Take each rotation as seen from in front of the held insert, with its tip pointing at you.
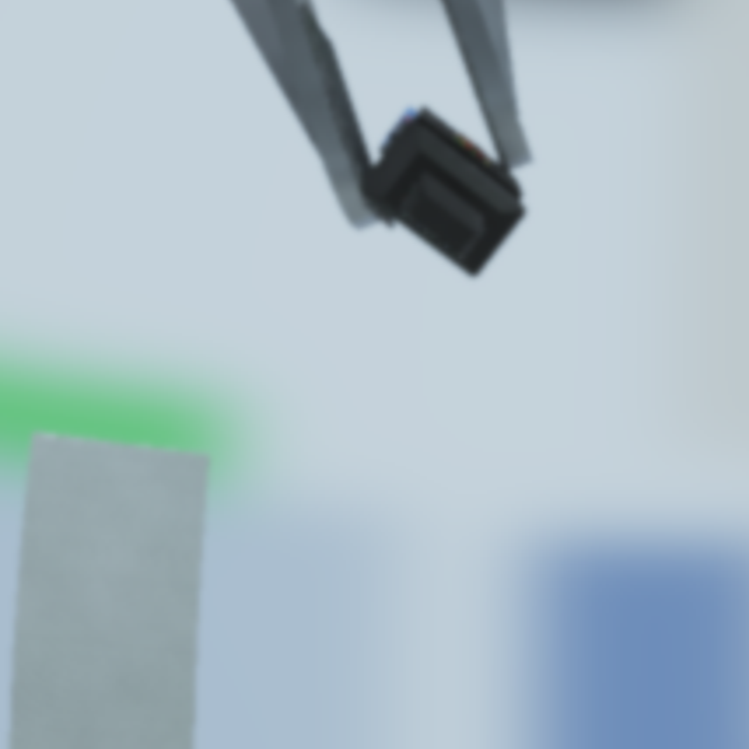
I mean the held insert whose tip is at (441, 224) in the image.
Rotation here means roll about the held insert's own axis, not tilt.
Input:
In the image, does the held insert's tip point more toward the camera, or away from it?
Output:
toward

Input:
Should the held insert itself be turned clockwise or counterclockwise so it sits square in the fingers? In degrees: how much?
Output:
clockwise, 31°
